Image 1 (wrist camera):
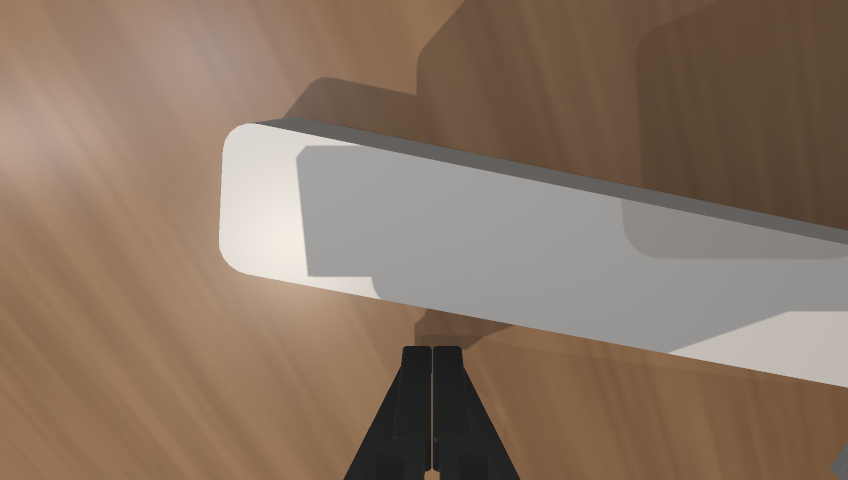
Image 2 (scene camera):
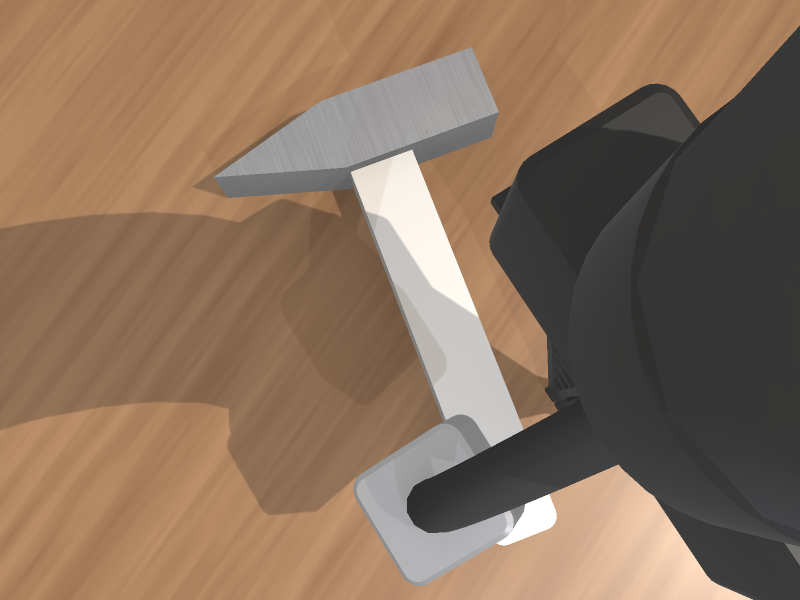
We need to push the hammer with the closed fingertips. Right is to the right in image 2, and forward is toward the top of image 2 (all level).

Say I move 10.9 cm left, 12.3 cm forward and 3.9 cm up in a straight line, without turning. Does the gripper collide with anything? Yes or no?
Yes
